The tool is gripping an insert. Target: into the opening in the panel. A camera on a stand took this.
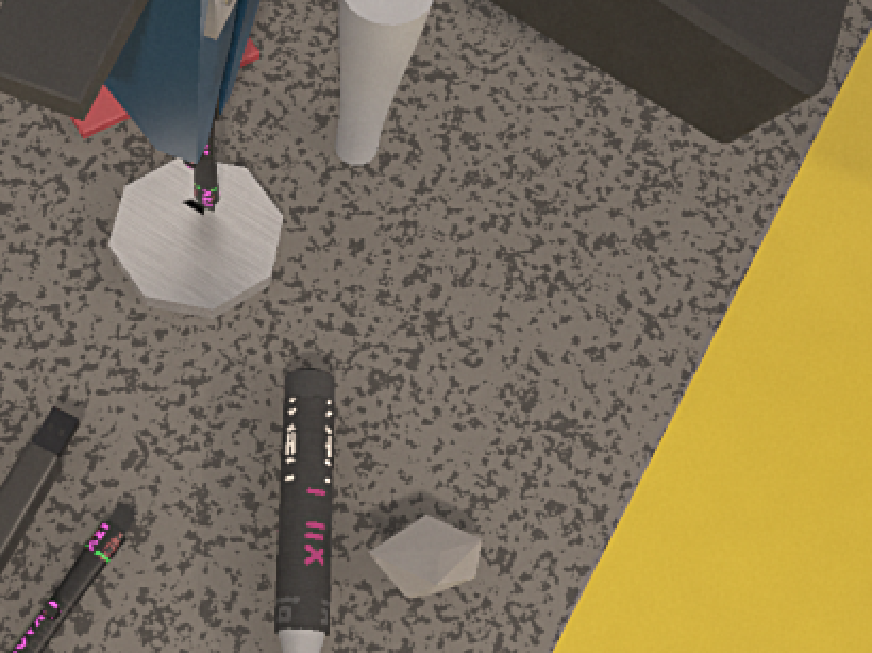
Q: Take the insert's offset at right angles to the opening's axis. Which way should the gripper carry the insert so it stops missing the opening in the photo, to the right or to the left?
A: It should carry it to the left.

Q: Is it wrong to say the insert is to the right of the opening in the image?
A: No

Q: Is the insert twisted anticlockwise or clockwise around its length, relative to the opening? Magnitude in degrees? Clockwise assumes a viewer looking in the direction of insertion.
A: Can't tell exactly from this view: probably between 4° clockwise and 25° anticlockwise. I'd look again from closer, or from another side.

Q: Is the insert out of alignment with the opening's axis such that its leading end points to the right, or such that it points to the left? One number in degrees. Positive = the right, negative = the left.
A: 1

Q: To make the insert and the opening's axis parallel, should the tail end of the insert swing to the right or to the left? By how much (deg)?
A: right, 1°

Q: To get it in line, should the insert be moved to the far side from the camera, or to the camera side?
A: To the far side from the camera, 1.7 mm.

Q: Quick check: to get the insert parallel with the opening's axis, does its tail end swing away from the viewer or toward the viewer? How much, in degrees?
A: away, 1°

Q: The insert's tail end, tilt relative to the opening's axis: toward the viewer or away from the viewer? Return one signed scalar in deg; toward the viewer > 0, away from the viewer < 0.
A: 1

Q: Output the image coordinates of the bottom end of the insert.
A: x=207, y=207

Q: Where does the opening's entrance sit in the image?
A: x=195, y=205

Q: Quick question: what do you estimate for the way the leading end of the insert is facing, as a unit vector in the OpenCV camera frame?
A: [-0.01, 0.35, 0.94]

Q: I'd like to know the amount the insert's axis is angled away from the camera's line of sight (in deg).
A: 29°

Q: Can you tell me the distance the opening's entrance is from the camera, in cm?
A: 34.3 cm

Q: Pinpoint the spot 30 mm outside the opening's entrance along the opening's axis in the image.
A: x=193, y=149

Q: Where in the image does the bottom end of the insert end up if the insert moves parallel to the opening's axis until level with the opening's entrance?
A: x=207, y=210
